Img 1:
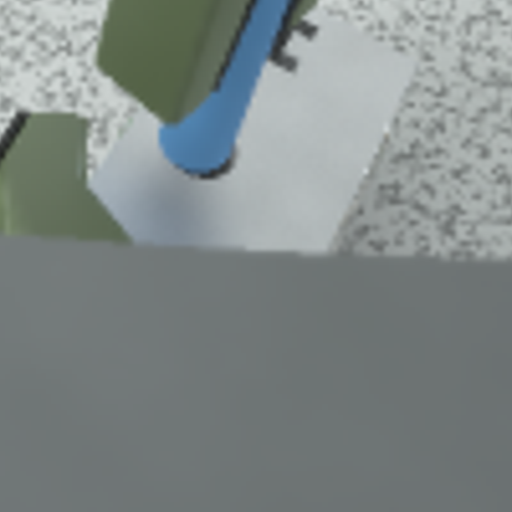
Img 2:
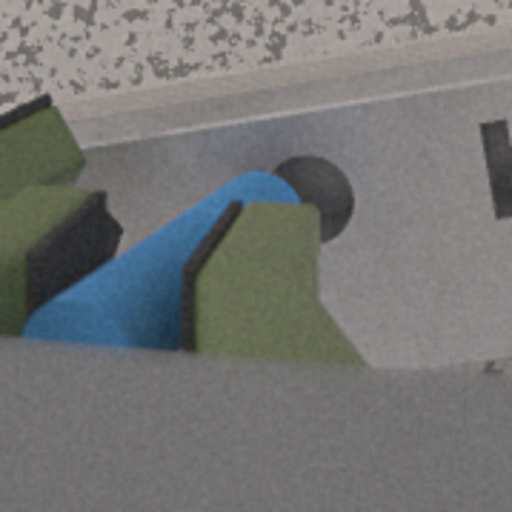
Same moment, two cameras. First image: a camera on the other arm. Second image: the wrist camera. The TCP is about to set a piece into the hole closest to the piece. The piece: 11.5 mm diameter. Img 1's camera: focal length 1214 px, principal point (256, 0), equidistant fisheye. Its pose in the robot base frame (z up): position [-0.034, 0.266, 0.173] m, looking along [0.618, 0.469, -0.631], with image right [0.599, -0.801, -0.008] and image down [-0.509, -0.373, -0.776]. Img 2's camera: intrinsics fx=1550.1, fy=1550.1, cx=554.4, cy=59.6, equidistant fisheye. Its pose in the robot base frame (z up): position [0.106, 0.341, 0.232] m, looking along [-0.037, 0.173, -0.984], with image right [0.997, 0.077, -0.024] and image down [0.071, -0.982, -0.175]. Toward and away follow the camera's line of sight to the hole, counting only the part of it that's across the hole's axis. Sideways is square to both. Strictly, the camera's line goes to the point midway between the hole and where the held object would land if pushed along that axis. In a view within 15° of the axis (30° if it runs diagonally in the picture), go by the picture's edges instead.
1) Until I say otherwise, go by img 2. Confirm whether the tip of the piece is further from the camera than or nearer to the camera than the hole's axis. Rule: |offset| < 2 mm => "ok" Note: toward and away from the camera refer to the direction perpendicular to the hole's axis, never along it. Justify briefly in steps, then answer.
Img 2: tip at (260, 216), hole at (308, 200)
Img 1: tip at (195, 138), hole at (201, 147)
Let g be the gap along the axis, d the offset away from img 2's camera, and s the offset to the right in img 2
s ≈ -4.3 mm
In img 2 it looks 4.6 mm out along the axis: 0.27 g + 0.96 d + 0.04 s = 4.6
In img 1 it looks 0.9 mm out along the axis: 0.62 g - 0.58 d + 0.53 s = 0.9
Solving: g = 7.7 mm, d = 2.8 mm
Answer: further
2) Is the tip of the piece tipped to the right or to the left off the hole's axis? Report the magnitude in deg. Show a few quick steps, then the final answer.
Tip at (260, 216)
50 mm back along its center line: (109, 334)
If it were straight, that would be at (179, 342)
The difference has a component of 64.5 px to the left
At about 10.44 px/mm, that's 64.5 / 10.44 = 6.2 mm
Its rear end leans asin(6.2 / 50) = 7° that way, so its tip points to the right
Answer: right, 7°
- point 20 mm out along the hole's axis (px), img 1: (235, 70)
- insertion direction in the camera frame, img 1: [-0.29, 0.66, 0.70]
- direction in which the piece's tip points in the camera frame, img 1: [-0.20, 0.59, 0.78]
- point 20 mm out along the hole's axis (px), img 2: (286, 240)
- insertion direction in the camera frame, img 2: [-0.03, -0.14, 0.99]
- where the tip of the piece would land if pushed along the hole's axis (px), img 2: (269, 201)
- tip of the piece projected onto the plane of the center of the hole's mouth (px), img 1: (183, 166)
